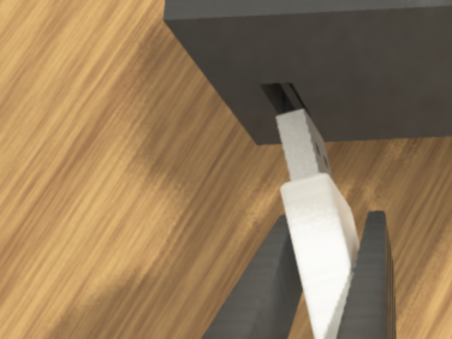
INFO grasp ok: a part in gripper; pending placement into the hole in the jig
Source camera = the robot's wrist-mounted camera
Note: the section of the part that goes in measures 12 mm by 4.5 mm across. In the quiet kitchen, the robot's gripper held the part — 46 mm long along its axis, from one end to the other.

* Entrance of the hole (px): (286, 101)
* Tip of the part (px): (300, 127)
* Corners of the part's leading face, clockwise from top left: (275, 115), (304, 107), (323, 138), (296, 146)
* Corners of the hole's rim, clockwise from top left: (258, 83), (291, 82), (312, 118), (281, 119)

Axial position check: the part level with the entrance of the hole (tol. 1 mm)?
No
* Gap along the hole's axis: 5.8 mm
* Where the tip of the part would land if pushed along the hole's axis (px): (301, 94)

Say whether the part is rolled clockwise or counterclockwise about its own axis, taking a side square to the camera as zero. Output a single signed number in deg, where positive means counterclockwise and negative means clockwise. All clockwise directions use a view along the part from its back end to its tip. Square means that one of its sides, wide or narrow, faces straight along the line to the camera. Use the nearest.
9

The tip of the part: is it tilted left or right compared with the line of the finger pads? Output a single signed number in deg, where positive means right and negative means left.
-15

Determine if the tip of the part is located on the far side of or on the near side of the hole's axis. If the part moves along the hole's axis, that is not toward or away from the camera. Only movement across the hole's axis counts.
Near side

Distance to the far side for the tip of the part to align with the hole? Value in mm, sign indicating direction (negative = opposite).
3.0

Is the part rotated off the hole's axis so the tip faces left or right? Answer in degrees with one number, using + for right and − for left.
-14

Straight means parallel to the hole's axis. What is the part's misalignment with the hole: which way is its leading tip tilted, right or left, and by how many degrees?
Left, 14 degrees

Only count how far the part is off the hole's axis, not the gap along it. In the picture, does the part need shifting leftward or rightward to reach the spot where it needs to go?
It needs shifting leftward.

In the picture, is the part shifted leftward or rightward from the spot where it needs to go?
It's shifted rightward.
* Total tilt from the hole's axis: 15°
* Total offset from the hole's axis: 3.8 mm
